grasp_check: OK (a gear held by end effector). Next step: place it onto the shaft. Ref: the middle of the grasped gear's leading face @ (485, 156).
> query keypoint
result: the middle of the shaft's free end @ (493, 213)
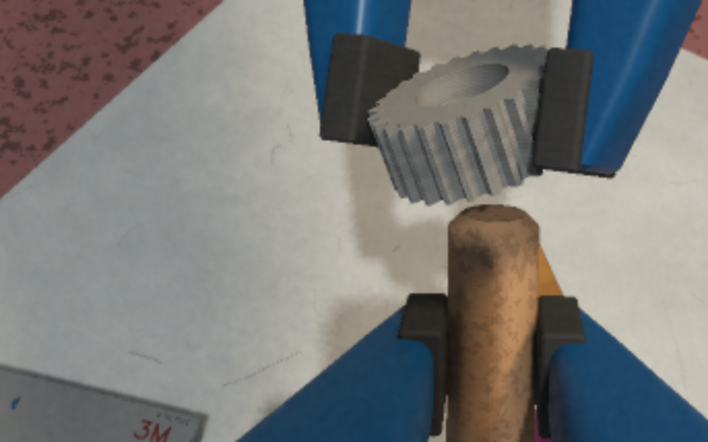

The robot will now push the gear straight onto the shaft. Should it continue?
No. Swing the gear's rear end 18° right and 11° farther from the camera, pivoting on its leading end. Move the gear 1 mm right and 1 mm farther from the camera. Then push it straight on.
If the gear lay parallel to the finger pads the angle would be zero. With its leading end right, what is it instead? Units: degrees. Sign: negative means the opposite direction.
11
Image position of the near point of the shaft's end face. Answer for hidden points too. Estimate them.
(493, 222)
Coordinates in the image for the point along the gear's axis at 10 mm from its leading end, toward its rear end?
(465, 95)
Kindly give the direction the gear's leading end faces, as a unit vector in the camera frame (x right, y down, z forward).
[0.30, 0.89, 0.33]
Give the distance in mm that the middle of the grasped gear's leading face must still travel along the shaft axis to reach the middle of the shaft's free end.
9 mm
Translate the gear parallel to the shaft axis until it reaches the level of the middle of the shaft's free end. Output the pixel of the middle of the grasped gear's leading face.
(484, 215)
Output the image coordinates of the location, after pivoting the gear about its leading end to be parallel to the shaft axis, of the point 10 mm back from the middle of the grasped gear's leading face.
(486, 88)
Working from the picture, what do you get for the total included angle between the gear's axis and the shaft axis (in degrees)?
21°
